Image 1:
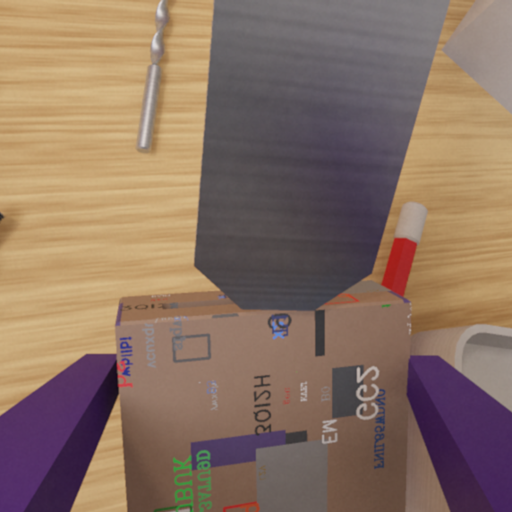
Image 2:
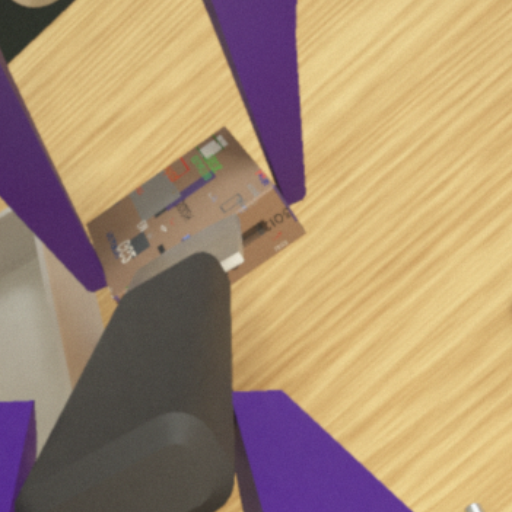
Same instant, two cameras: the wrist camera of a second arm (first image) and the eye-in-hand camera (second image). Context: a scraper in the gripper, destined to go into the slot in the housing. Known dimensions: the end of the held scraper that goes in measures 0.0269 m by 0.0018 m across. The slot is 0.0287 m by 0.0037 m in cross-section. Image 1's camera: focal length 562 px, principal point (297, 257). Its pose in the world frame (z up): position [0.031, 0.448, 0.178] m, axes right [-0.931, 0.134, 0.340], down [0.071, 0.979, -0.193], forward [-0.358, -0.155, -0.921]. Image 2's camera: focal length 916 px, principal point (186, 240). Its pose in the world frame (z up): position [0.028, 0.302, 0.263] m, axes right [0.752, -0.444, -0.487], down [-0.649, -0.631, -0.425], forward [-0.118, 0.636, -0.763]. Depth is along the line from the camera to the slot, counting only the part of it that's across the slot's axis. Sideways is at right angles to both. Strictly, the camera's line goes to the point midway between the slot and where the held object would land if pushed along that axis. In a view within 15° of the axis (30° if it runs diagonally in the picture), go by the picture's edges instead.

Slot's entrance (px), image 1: (248, 300)
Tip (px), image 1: (277, 308)
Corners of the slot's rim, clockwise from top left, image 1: (161, 303), (324, 292), (331, 296), (162, 309)
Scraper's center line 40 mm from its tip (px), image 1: (325, 44)
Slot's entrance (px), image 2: (218, 257)
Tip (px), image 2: (189, 239)
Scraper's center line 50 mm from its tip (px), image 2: (178, 281)
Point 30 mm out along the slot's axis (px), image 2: (256, 321)
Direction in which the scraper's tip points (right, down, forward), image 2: [0.04, -0.16, 0.99]
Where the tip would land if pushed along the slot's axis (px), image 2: (188, 238)
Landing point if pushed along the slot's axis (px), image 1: (277, 313)

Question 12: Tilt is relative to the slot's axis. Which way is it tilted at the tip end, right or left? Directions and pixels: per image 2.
right

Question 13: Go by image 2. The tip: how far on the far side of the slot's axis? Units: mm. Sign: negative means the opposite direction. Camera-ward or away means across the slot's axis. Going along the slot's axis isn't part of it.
-9.3

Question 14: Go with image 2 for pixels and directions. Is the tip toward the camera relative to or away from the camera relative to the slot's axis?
Toward

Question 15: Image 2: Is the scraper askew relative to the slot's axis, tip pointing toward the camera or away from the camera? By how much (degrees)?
Away, 24 degrees

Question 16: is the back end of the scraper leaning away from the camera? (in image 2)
no

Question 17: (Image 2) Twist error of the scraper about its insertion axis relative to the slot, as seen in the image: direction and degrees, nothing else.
clockwise 4°

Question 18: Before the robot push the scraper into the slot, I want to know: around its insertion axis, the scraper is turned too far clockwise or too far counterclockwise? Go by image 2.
Too far clockwise

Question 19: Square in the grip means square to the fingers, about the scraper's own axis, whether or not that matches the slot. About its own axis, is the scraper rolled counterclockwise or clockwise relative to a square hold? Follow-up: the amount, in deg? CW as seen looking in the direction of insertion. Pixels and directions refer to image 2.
Counterclockwise, 30 degrees
